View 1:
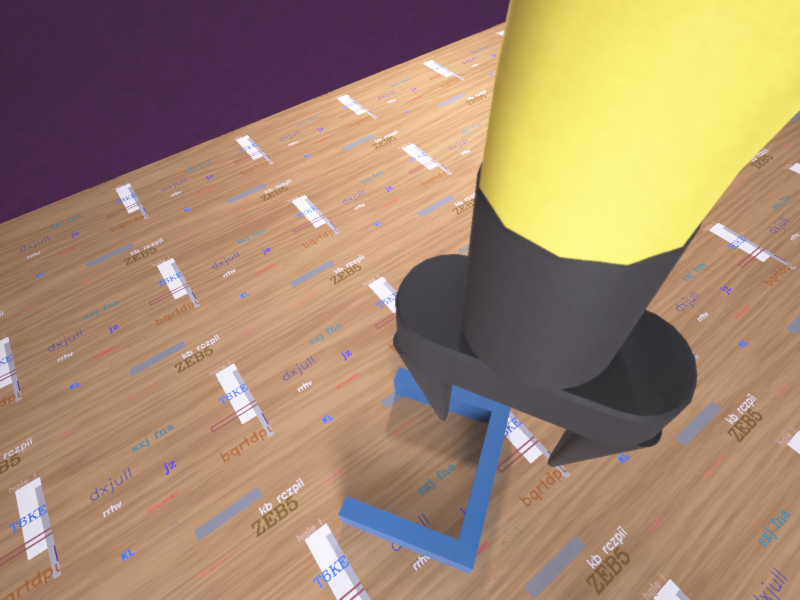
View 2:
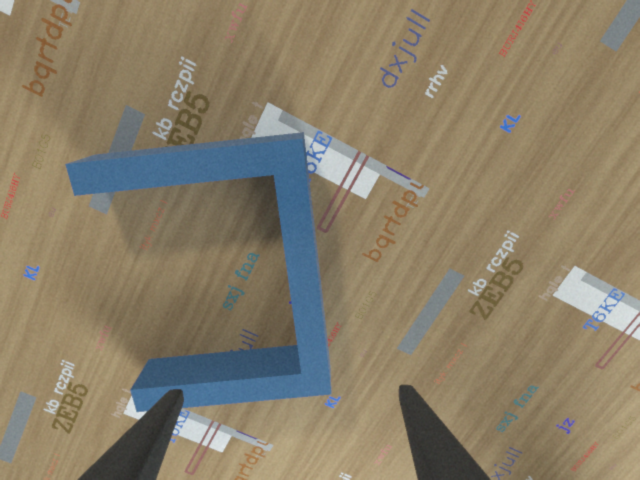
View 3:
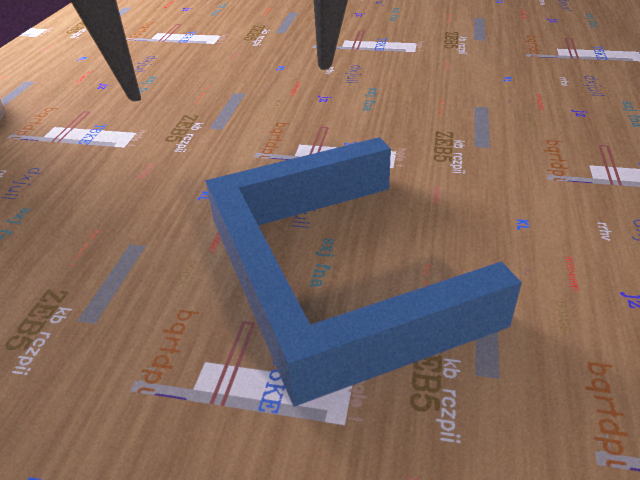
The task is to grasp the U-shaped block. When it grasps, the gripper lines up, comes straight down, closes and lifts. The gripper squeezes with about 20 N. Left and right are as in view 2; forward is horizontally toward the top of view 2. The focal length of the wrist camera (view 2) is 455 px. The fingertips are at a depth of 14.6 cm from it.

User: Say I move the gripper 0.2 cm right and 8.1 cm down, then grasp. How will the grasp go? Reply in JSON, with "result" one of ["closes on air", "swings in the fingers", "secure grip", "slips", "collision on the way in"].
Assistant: {"result": "closes on air"}

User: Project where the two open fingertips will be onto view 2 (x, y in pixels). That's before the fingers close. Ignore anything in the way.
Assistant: [234, 289] and [375, 286]
